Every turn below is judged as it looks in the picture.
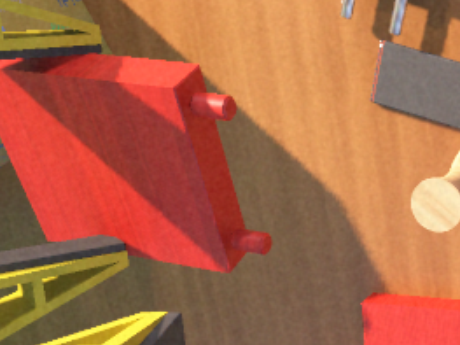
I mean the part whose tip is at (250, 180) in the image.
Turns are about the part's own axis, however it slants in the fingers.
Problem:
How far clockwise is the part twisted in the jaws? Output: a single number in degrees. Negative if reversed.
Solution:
-20

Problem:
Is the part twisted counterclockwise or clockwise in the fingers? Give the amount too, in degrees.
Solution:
20° counterclockwise
